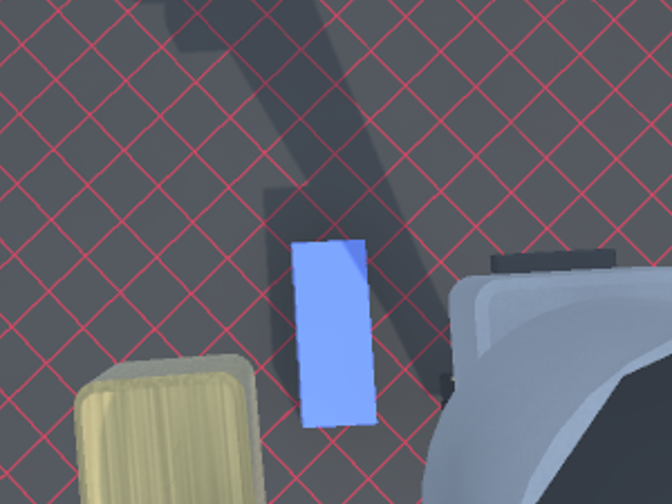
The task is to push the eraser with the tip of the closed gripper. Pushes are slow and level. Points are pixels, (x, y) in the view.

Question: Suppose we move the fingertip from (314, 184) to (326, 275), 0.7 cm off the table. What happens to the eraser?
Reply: It slides along with almost no turn.
